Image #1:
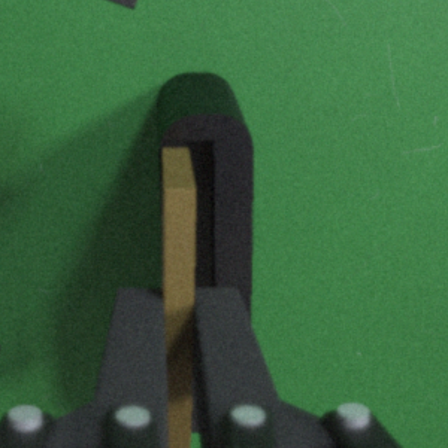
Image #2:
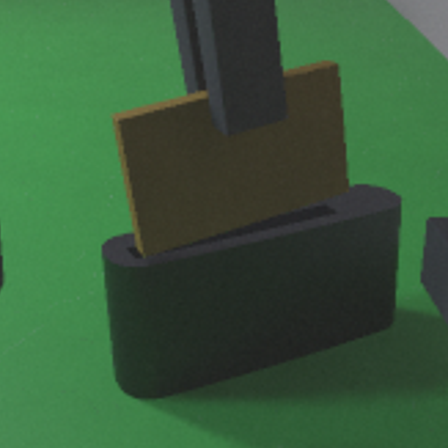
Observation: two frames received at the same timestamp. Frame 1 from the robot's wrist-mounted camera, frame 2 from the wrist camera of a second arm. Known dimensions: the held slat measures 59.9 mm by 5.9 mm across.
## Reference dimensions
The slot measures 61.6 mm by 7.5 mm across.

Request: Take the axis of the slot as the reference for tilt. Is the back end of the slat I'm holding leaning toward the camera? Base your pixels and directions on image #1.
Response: Yes.
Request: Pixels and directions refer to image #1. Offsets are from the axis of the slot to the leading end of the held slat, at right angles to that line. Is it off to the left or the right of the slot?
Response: left
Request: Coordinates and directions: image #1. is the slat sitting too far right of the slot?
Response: no
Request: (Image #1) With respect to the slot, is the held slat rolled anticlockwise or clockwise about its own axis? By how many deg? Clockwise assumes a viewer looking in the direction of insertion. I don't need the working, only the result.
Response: 2° clockwise
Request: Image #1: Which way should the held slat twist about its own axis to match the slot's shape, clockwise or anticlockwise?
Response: anticlockwise
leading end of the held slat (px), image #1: [174, 270]
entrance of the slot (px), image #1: [200, 259]
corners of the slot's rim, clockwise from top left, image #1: [181, 141], [214, 139], [215, 363], [186, 364]
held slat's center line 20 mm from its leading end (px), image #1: [176, 302]
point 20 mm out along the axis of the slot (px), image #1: [205, 299]
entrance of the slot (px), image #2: [237, 230]
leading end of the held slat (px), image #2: [247, 219]
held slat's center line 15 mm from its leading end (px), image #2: [240, 167]
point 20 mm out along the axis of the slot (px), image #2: [235, 161]
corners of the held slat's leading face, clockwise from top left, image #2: [137, 248], [338, 185], [349, 191], [144, 257]
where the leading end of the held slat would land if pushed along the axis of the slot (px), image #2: [247, 238]
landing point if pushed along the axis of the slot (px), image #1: [173, 260]
